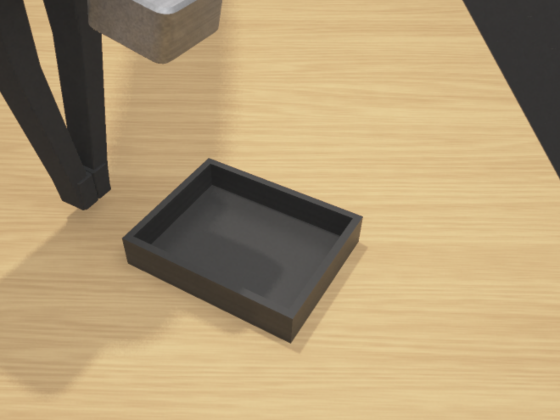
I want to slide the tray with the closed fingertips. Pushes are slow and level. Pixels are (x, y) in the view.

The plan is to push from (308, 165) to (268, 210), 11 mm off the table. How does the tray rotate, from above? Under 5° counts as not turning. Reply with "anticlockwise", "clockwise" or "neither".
neither
